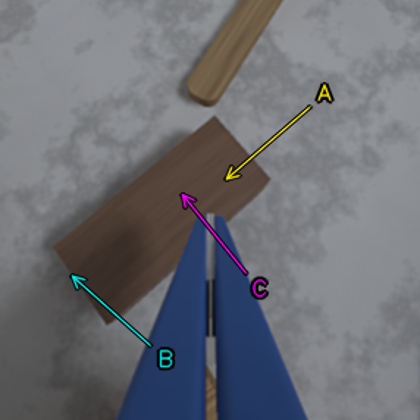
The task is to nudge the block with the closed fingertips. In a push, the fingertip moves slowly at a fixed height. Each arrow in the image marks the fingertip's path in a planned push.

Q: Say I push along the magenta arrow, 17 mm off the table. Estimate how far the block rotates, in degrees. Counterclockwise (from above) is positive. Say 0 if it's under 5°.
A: 31
